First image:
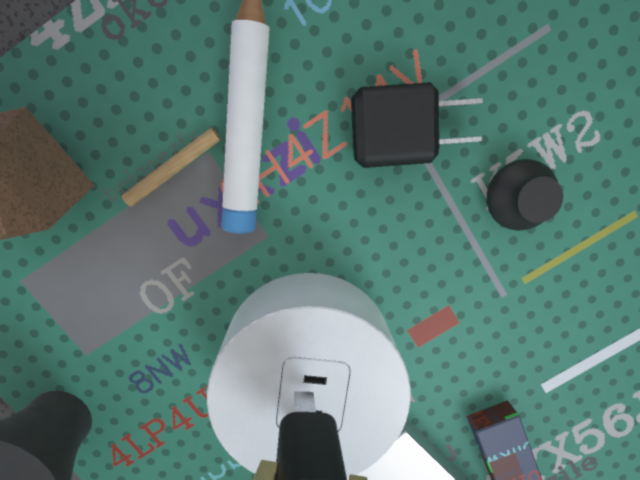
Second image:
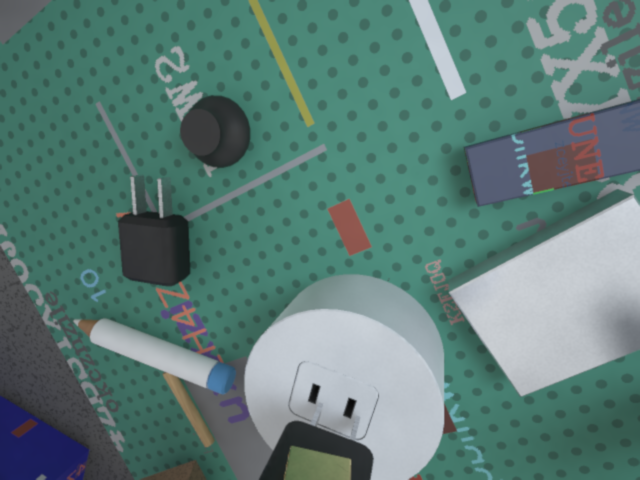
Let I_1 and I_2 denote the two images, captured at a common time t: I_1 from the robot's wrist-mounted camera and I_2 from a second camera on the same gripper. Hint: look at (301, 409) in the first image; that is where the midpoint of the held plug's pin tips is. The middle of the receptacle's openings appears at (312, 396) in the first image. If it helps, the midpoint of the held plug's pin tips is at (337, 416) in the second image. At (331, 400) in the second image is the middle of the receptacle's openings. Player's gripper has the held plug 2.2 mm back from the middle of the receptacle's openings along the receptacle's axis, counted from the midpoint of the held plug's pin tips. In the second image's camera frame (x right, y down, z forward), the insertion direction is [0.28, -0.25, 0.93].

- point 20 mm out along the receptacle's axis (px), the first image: (314, 438)
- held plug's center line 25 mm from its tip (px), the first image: (306, 469)
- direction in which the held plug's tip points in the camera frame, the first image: [-0.09, -0.27, 0.96]
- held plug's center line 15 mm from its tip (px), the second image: (327, 447)
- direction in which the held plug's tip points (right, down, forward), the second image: [0.24, -0.20, 0.95]
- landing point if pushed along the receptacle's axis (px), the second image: (339, 412)
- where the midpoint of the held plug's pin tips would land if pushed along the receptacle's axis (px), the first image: (301, 405)
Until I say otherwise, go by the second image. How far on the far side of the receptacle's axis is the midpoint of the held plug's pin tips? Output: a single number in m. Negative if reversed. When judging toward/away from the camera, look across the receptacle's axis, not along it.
0.003
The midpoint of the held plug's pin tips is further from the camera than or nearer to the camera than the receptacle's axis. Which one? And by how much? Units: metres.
further, 0.003 m
